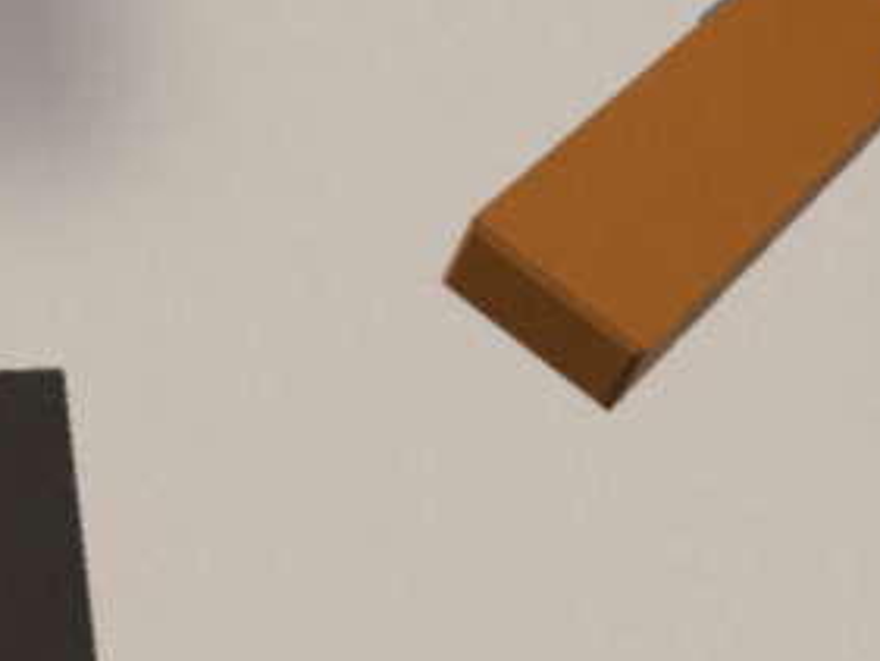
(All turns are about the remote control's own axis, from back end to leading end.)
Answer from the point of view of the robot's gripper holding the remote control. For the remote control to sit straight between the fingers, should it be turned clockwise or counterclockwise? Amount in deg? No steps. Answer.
clockwise, 25°
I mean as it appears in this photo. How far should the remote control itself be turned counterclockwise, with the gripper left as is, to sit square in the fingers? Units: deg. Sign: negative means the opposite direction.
+25
